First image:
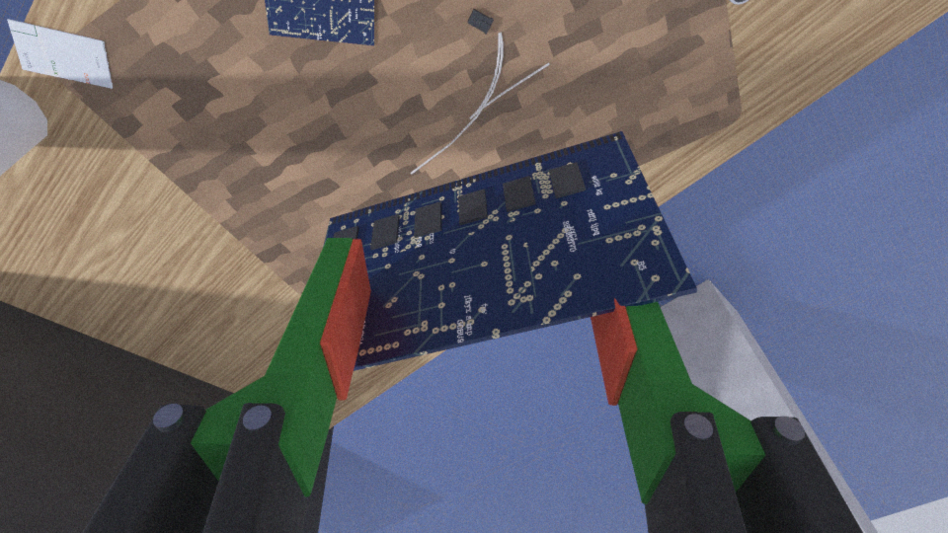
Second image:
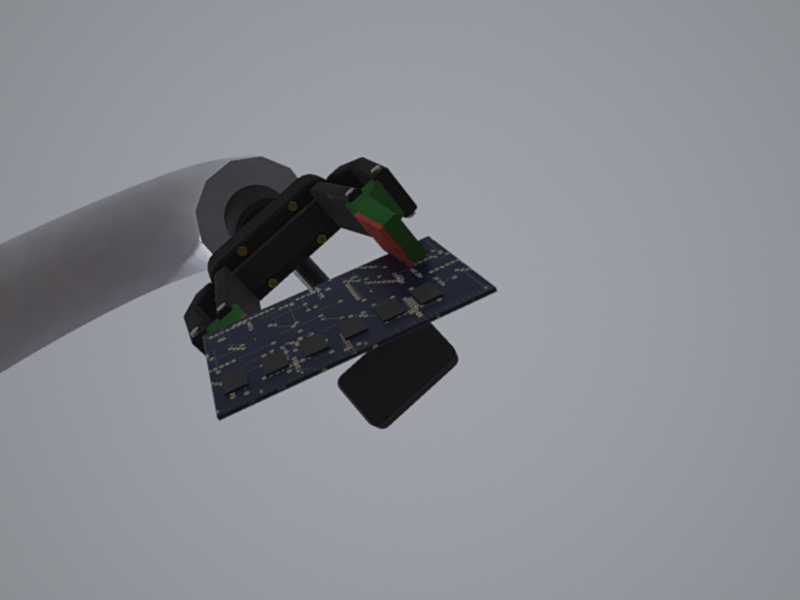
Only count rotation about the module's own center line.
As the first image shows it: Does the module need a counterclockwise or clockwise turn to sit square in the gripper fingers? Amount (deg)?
18° clockwise
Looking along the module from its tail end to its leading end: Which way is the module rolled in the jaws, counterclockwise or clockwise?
counterclockwise
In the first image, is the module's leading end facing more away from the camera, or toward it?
away
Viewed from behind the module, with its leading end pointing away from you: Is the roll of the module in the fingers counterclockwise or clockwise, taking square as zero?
counterclockwise
